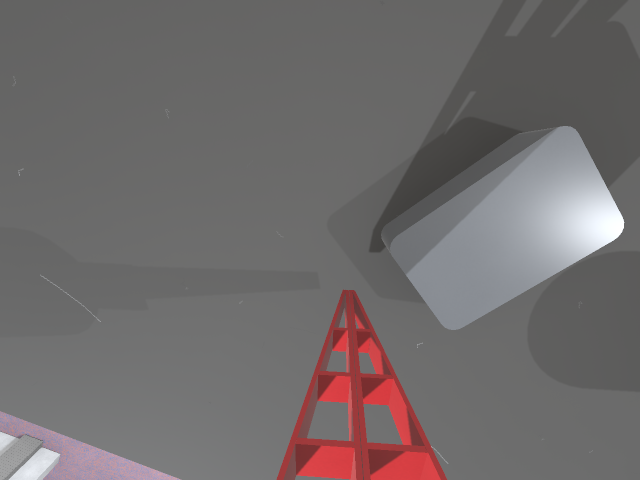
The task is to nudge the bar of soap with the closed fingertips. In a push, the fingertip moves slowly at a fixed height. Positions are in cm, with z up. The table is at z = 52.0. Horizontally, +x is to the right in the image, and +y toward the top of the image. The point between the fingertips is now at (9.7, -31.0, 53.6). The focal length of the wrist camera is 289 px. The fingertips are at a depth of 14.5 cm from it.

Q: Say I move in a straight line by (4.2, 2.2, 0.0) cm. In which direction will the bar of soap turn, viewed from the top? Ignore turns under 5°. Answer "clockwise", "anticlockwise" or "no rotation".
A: no rotation

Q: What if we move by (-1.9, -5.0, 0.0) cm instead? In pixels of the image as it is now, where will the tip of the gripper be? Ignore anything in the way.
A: (310, 380)
